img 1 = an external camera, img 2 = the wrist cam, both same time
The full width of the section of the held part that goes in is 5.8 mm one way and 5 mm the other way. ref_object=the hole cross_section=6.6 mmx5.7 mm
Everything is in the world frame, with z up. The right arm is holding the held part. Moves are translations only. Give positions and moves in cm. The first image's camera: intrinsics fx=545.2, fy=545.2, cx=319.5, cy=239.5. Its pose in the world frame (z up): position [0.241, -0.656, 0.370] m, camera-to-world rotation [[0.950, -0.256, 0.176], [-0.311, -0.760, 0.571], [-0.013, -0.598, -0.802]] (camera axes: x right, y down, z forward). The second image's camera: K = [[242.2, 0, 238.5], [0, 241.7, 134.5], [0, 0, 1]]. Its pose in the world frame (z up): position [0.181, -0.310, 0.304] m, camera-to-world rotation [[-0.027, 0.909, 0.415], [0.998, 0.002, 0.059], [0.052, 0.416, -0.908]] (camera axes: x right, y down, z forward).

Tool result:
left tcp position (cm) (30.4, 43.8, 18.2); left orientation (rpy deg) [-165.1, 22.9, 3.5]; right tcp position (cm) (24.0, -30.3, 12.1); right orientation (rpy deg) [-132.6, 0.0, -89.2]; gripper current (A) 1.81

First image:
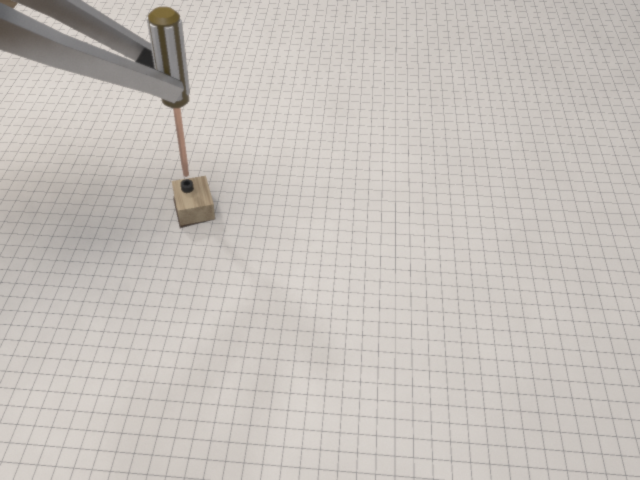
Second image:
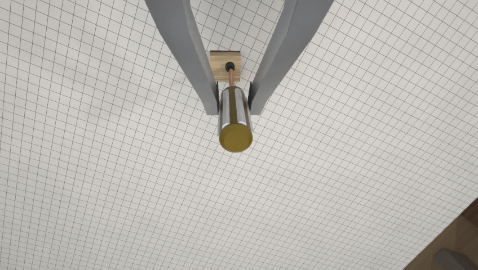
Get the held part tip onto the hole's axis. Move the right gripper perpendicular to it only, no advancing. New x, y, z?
(23.9, -30.4, 12.1)
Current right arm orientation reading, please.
[-132.6, 0.0, -89.2]
